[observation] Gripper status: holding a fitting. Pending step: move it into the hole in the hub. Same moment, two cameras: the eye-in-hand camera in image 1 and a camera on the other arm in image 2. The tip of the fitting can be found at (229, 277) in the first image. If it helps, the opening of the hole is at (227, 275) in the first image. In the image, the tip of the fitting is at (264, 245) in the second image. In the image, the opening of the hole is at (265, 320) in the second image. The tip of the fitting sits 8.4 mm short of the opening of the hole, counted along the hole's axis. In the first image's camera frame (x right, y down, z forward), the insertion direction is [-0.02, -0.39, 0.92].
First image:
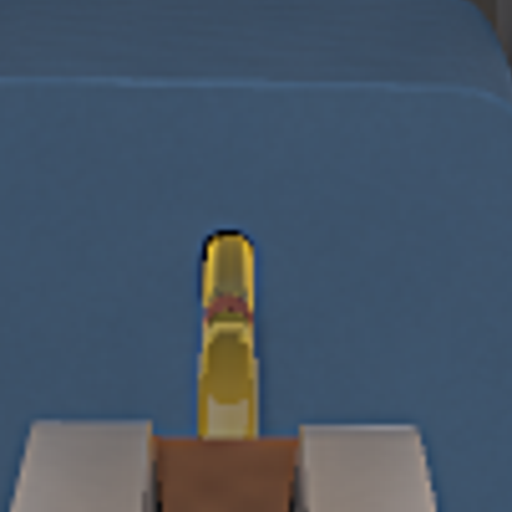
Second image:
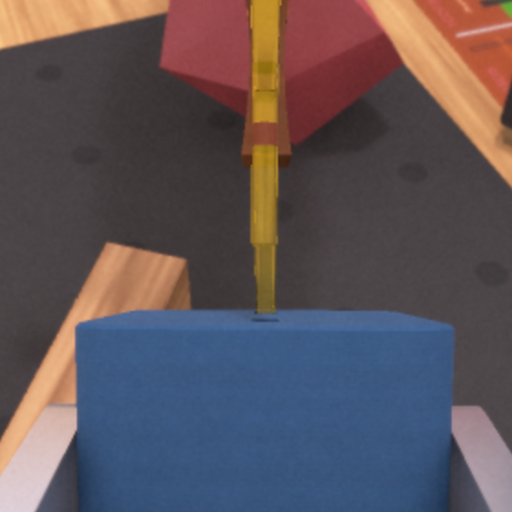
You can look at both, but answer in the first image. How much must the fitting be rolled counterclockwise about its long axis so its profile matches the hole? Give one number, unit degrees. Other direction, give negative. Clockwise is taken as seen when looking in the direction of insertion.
0
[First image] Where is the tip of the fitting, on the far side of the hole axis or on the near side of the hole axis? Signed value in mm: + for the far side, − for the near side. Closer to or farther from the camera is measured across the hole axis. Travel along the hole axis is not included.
-3
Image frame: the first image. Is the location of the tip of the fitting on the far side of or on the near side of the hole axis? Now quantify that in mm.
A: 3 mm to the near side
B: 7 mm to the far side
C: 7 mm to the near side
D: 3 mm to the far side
A
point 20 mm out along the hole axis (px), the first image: (224, 401)
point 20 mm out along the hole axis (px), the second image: (266, 141)
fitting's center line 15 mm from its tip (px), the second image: (265, 104)
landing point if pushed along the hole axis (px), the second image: (263, 321)
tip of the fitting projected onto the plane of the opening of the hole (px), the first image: (230, 230)
